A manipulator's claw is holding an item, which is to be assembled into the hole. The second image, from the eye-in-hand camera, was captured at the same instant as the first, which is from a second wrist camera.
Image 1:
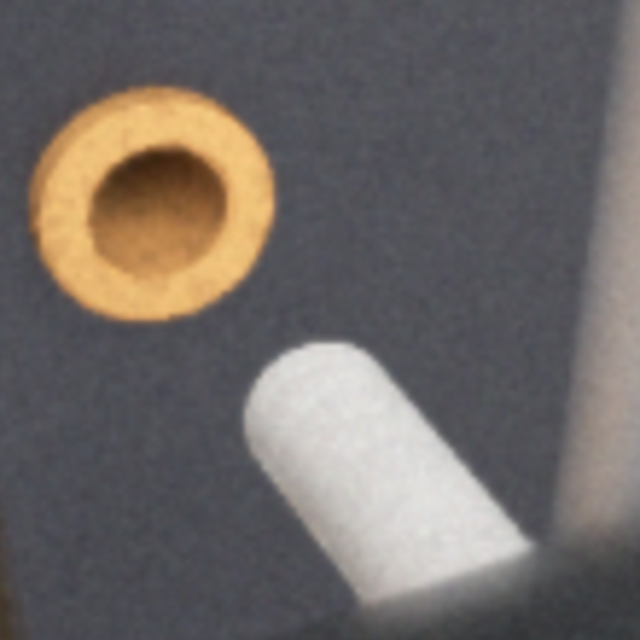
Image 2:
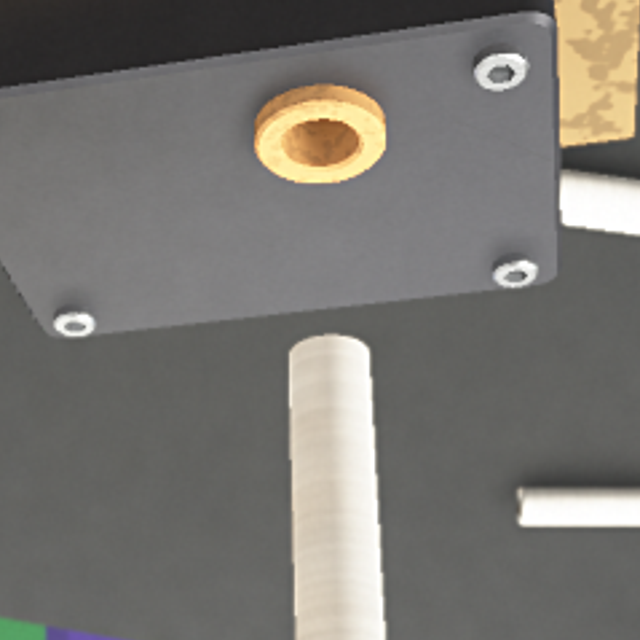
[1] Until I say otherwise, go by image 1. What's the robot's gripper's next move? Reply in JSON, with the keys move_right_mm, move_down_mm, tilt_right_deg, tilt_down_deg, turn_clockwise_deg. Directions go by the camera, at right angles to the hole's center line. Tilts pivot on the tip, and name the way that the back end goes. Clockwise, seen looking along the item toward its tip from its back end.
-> {"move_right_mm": -0.1, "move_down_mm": 0.0, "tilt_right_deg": 0, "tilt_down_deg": 0, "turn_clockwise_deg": 0}
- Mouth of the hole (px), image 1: (161, 216)
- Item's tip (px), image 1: (317, 410)
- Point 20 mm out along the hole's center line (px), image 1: (288, 376)
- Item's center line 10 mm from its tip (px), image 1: (393, 507)
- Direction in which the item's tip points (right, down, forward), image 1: [-0.51, -0.45, 0.74]
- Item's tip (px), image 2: (328, 355)
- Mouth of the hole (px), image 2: (320, 146)
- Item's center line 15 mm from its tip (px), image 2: (334, 505)
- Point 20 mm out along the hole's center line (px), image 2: (327, 319)
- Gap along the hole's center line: 24 mm
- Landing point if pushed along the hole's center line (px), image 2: (320, 146)
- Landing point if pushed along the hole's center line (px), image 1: (162, 216)
